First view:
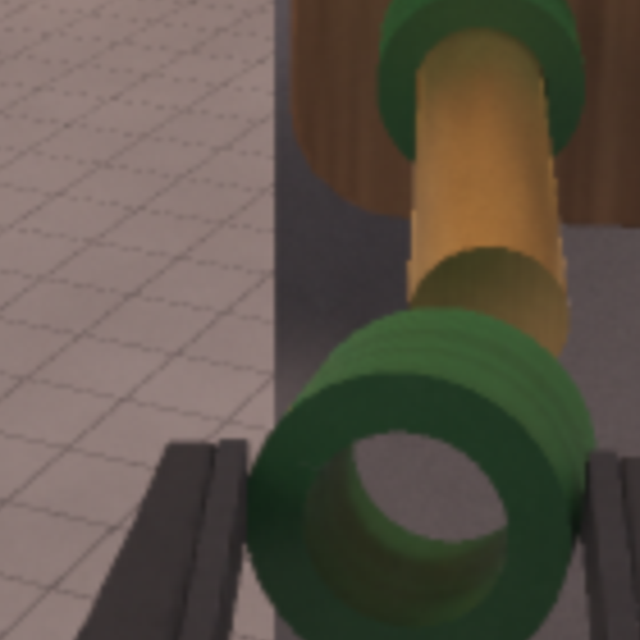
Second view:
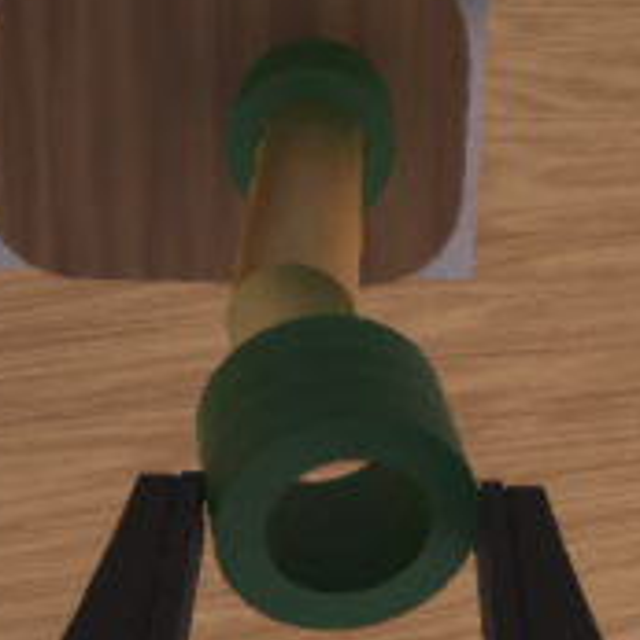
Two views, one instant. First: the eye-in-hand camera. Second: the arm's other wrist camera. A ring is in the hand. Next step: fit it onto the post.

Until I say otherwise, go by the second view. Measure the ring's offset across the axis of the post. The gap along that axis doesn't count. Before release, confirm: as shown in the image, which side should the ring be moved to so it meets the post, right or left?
Left
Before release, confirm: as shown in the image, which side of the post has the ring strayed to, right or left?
Right
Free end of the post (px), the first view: [488, 320]
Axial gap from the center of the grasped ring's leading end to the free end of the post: 17.7 mm
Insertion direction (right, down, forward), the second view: [0.04, -0.51, 0.86]
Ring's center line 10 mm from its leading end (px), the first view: [414, 512]
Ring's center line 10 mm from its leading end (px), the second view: [341, 502]
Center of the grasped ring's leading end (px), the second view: [319, 418]
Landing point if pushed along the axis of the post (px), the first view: [447, 324]
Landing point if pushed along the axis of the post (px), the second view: [325, 321]
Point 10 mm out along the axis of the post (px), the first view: [490, 388]
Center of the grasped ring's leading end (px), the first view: [446, 452]
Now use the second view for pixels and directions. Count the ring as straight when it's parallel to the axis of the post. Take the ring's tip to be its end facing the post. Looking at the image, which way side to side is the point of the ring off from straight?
Left
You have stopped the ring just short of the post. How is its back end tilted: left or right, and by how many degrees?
Right, 10°
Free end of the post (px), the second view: [292, 324]
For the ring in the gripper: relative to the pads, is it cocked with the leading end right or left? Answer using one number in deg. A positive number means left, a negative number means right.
10
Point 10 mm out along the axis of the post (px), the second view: [286, 376]
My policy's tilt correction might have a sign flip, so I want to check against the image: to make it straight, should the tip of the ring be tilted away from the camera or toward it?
The tip should be tilted away from the camera.
